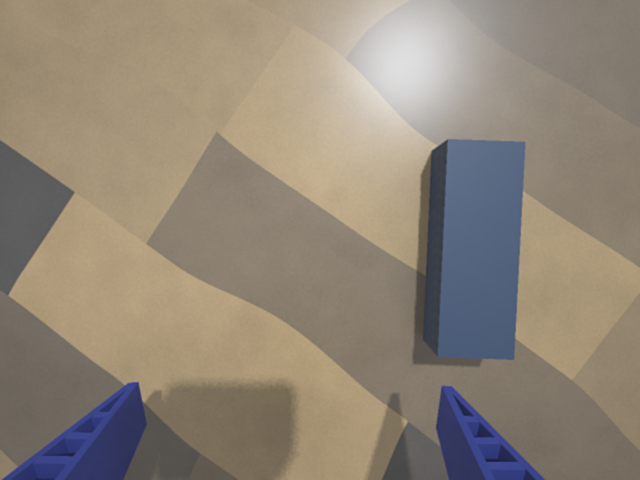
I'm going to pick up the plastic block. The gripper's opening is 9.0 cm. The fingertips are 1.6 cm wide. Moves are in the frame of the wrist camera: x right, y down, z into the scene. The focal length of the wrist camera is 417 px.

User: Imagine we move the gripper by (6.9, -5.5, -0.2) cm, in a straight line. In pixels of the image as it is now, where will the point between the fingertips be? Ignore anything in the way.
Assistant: (520, 224)

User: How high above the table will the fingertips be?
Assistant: 4.0 cm

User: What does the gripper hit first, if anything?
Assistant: Nothing

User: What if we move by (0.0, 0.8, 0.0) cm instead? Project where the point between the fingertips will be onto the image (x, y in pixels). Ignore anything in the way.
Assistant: (290, 432)
